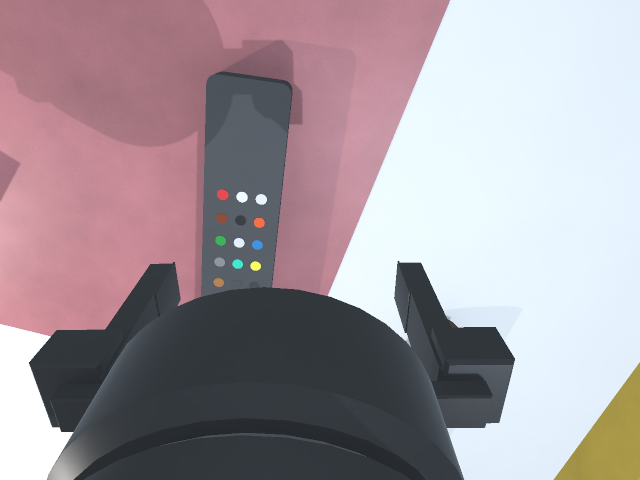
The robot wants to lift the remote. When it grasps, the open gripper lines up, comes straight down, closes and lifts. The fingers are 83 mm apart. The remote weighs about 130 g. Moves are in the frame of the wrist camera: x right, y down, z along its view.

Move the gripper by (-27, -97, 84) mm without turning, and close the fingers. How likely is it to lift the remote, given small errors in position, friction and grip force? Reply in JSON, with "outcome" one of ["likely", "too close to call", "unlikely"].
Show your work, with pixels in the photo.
Open fingertips: (178, 98) and (324, 98)
Their height above the table: 16 mm
Way in: clear.
The fingers overlap it by 3 mm from their tips.
Width at the pads: 48 mm
Once gripped, the pads press on it about 5° from head-on.
Weight: about 130 g
Center of mass: (242, 220), 79 mm horizontally from the middle of where it's gripped
The pads can hold that.
Answer: {"outcome": "likely"}
